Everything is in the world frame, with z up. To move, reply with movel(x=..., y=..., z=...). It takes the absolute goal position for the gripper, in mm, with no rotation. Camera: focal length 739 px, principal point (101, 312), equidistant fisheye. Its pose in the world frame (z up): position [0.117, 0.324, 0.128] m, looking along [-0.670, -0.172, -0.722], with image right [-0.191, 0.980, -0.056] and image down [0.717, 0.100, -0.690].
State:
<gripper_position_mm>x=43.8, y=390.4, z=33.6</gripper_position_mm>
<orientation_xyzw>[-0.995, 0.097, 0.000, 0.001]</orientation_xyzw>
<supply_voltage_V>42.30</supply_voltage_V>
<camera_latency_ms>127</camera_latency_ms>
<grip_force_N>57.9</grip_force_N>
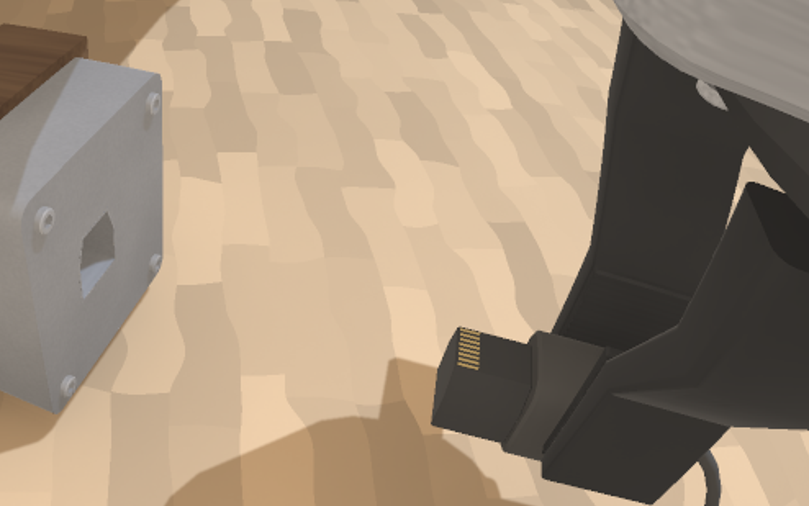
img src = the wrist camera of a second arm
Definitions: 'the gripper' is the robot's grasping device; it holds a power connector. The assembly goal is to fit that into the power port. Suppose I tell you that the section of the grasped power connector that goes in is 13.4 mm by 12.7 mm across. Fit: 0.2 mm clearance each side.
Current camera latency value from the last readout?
127 ms
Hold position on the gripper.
movel(x=43.8, y=390.4, z=33.6)
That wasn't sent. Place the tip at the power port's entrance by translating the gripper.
movel(x=20.1, y=326.9, z=30.8)
